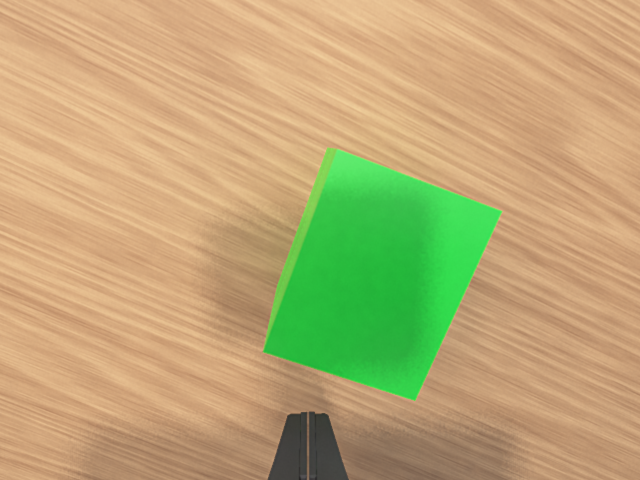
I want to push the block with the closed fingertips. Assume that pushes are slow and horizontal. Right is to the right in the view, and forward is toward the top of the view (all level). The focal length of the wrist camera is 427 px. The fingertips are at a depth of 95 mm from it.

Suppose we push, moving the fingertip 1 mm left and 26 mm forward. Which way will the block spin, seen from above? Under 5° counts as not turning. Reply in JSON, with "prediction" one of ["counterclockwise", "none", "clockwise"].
{"prediction": "clockwise"}

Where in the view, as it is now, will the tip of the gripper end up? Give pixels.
(303, 311)

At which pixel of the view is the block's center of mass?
(365, 256)

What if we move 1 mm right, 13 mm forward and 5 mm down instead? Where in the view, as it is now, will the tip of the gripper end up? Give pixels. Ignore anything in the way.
(313, 357)

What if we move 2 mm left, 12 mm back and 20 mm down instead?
(300, 417)
